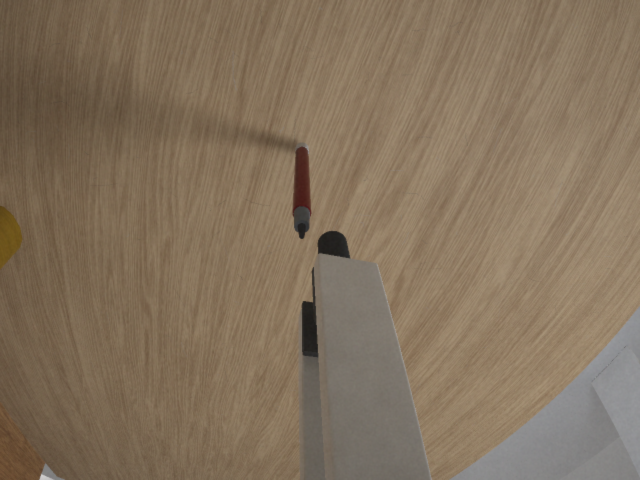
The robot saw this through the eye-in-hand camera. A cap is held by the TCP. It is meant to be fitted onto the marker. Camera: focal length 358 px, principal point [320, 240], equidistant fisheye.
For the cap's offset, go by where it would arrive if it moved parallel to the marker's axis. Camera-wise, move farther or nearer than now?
Nearer
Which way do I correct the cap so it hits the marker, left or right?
left
